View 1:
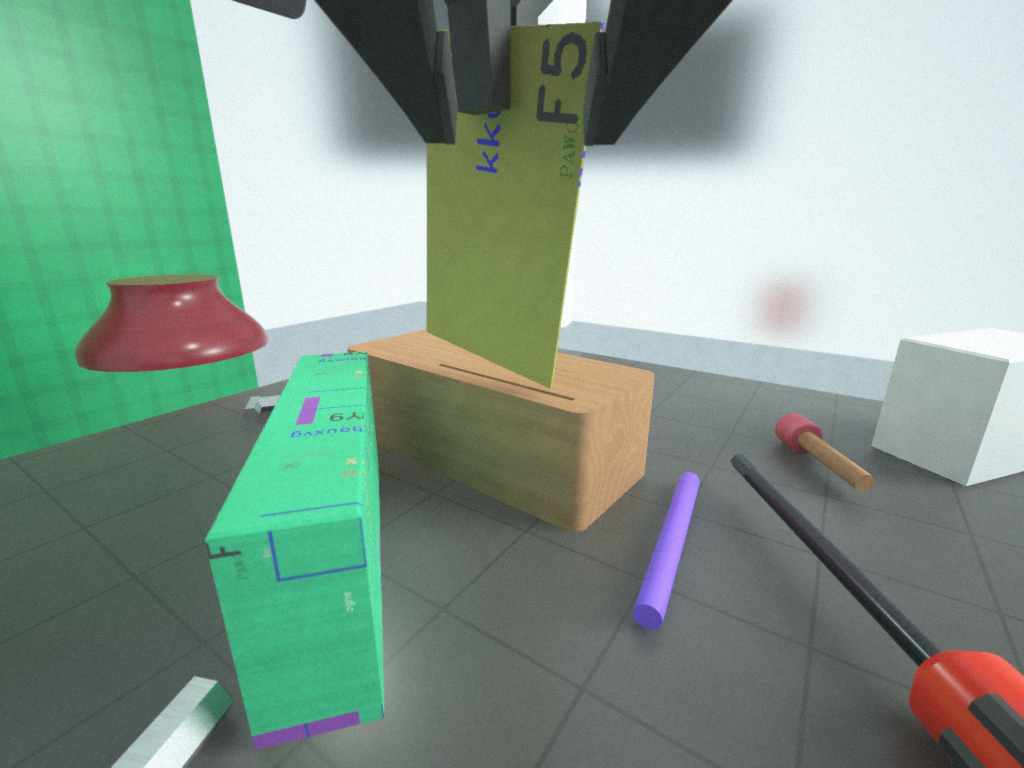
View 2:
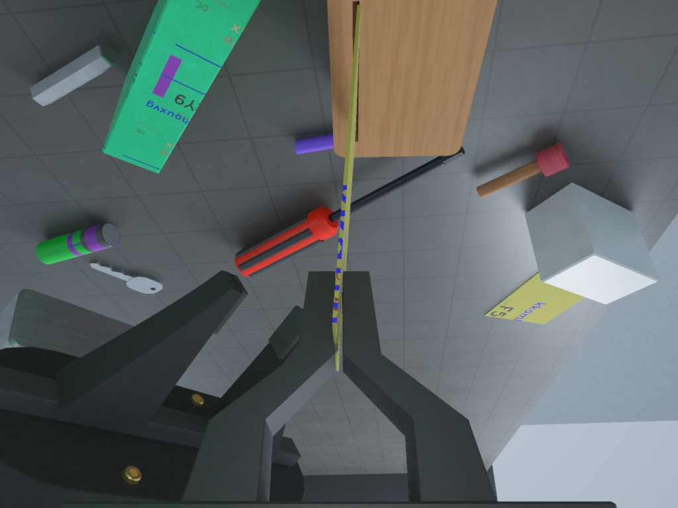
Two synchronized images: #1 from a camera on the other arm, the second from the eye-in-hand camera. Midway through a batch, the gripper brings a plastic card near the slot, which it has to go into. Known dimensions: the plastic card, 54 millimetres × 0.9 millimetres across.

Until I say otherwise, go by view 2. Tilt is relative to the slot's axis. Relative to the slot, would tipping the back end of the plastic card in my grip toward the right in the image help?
Yes
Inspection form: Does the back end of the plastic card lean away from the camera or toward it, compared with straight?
The back end leans 9.4° away from the camera.
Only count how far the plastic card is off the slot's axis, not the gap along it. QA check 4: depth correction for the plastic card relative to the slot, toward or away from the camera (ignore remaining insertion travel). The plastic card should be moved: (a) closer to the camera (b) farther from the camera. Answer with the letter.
b
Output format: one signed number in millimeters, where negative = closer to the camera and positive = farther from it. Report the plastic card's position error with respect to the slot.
-7
